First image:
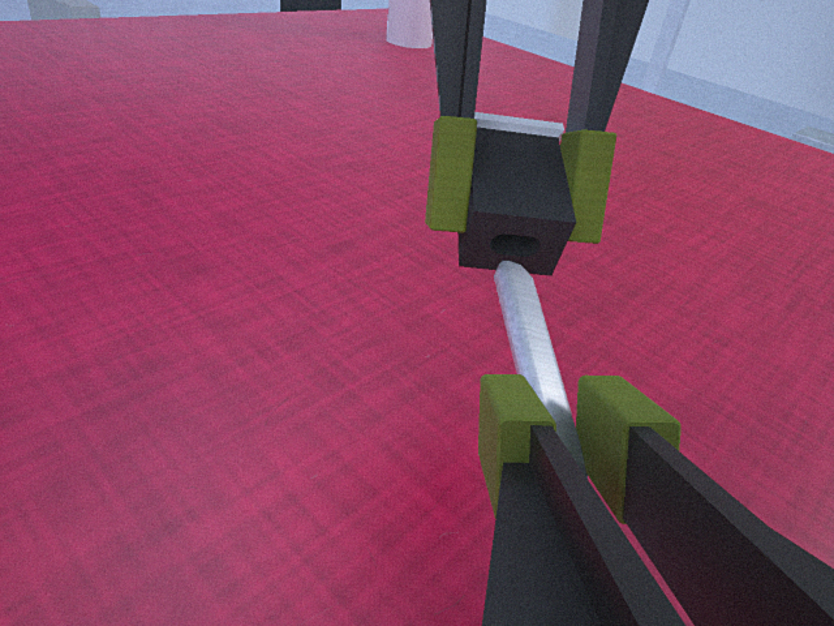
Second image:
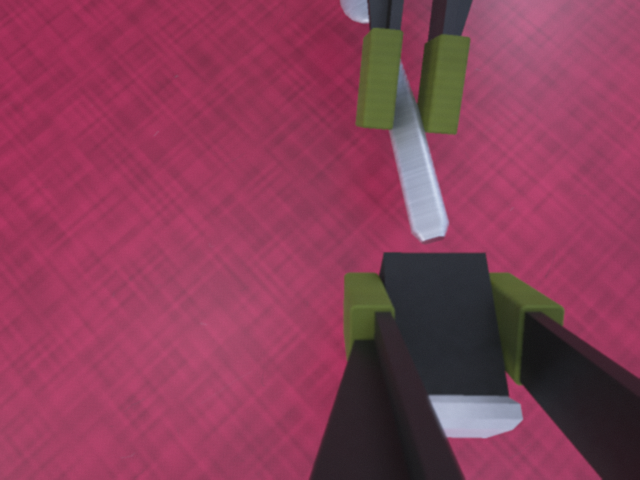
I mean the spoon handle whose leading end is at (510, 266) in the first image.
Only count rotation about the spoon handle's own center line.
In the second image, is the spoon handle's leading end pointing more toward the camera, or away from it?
Toward
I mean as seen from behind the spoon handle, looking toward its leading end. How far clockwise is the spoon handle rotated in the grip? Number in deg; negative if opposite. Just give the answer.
+30
